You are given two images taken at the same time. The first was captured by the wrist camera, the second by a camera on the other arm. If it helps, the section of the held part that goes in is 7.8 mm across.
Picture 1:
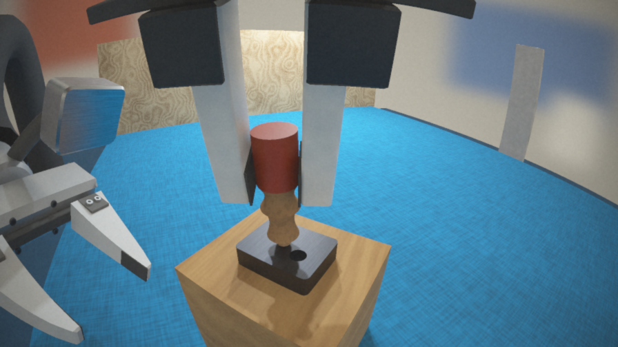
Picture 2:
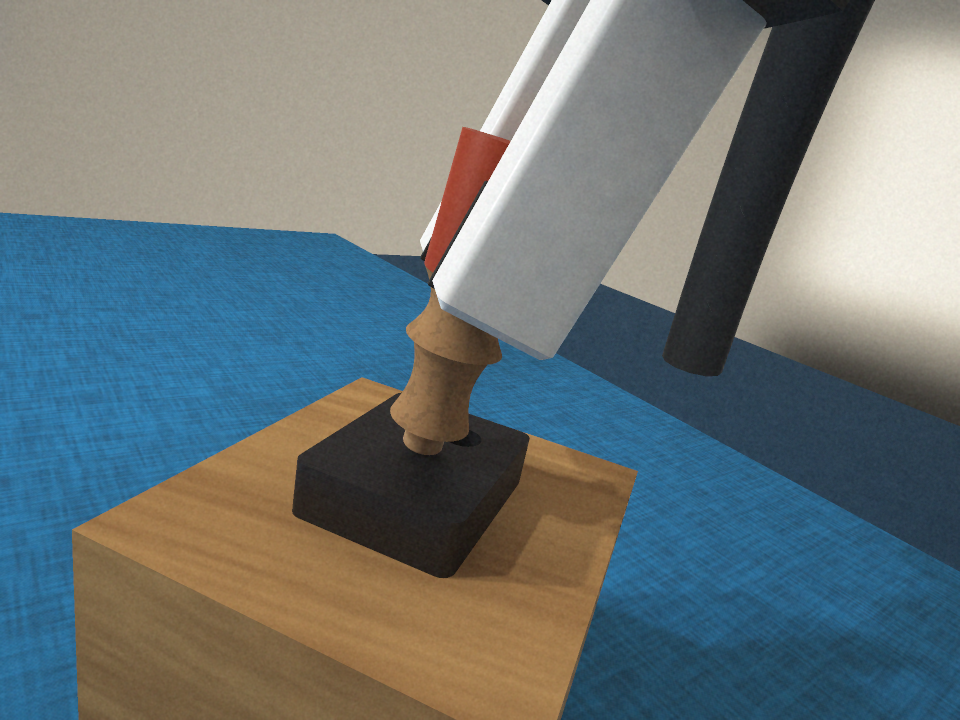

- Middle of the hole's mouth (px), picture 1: [298, 255]
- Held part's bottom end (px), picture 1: [284, 240]
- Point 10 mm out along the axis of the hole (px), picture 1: [298, 238]
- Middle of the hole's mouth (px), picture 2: [462, 436]
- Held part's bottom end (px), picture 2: [422, 444]
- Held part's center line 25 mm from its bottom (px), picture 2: [459, 327]
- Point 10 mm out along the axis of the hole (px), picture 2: [470, 393]
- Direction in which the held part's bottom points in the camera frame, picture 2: [-0.30, 0.89, 0.36]
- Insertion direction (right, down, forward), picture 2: [-0.19, 0.92, 0.33]
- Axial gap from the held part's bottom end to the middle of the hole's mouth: 1.2 mm
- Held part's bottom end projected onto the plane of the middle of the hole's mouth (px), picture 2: [421, 449]
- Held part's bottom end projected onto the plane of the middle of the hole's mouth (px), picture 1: [284, 242]
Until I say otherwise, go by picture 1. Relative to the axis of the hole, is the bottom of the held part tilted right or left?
Right
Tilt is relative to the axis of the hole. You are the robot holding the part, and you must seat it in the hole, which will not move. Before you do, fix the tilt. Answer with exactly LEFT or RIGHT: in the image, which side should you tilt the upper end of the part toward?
RIGHT
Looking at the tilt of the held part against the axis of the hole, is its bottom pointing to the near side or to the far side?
Far side
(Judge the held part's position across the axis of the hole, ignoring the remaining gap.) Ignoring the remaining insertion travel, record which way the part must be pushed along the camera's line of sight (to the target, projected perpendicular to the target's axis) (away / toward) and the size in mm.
Toward, 9.4 mm
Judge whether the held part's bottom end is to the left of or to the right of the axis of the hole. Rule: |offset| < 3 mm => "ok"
Left
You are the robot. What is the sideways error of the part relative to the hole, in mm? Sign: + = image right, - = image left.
-6.6 mm
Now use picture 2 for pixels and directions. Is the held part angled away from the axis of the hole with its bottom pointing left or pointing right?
Left
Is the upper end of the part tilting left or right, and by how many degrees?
Right, 7 degrees
